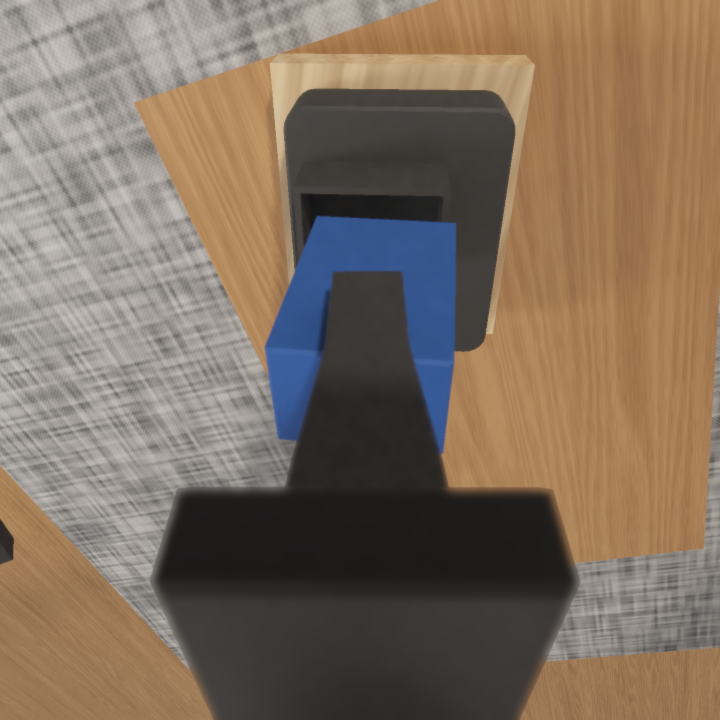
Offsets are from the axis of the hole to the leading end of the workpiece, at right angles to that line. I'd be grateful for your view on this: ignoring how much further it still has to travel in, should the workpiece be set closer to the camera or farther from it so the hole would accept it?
closer
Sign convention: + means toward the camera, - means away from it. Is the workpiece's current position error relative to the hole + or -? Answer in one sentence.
The error is -.
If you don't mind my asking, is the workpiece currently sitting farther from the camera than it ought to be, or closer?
farther
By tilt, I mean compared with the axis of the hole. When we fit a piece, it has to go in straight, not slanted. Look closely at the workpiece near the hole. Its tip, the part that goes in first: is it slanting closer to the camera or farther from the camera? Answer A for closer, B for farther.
A
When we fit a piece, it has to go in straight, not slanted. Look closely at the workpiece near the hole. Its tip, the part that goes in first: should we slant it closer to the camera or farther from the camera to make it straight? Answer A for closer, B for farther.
B
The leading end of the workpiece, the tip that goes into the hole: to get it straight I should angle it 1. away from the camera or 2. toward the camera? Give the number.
1
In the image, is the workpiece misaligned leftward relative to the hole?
No
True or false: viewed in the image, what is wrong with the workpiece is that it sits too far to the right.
True
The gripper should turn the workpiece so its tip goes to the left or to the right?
So the tip goes to the left.
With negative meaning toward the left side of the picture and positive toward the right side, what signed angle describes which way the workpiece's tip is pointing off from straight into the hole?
+4°
